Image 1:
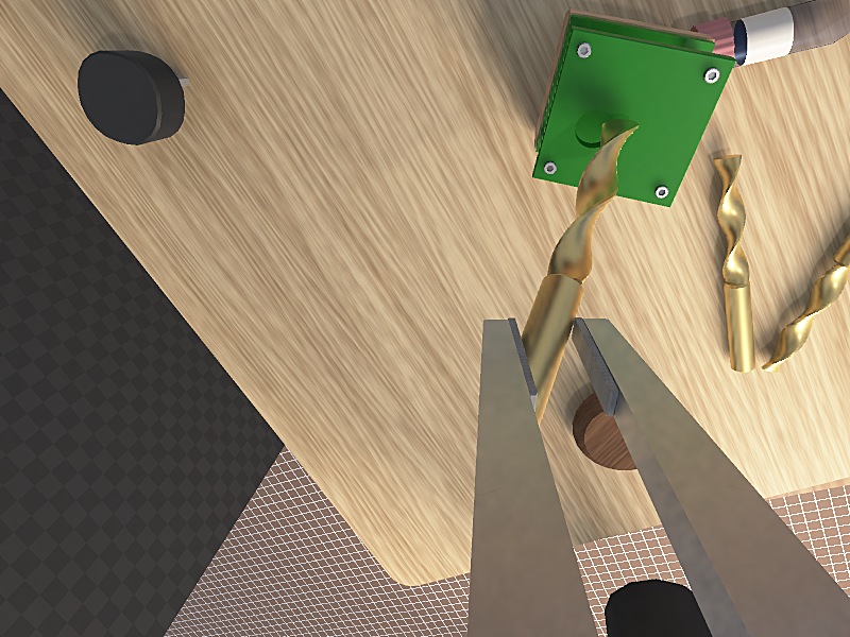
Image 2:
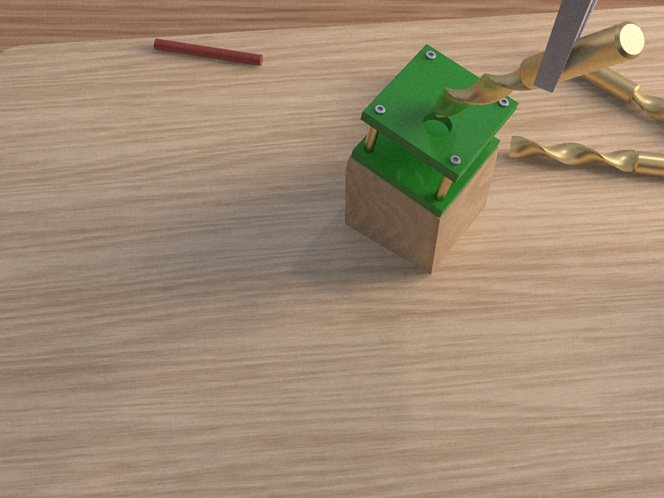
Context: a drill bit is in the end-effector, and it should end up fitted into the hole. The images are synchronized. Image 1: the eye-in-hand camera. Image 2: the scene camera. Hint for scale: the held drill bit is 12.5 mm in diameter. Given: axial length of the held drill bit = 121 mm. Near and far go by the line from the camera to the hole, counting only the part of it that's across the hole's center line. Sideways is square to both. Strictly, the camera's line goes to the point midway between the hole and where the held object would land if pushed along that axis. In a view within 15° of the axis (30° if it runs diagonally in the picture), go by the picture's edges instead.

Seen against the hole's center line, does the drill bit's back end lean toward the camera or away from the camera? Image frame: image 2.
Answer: toward
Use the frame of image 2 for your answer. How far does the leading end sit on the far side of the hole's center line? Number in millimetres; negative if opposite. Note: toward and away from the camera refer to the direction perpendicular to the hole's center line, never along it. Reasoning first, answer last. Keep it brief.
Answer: Image 2: leading end at [441, 104], hole at [437, 124]
Image 1: leading end at [620, 125], hole at [594, 129]
Let g be the gap along the axis, d the offset away from image 2's camera, and s the offset to the right in image 2
s ≈ -1.6 mm
In image 2 it looks 8.8 mm out along the axis: 0.62 g + 0.79 d = 8.8
In image 1 it looks 8.3 mm across the axis (right is positive): 0.99 d - 0.15 s = 8.3
Solving: g = 3.8 mm, d = 8.1 mm
Answer: 8.1
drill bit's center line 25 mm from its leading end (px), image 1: [600, 179]
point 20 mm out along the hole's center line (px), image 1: [597, 147]
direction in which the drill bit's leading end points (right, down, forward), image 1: [0.38, -0.84, 0.39]
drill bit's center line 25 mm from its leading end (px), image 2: [471, 93]
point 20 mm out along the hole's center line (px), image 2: [447, 96]
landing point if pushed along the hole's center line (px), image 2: [439, 109]
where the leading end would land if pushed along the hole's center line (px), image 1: [619, 122]
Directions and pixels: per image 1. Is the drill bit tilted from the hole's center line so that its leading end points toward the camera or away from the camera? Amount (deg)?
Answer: toward, 22 degrees
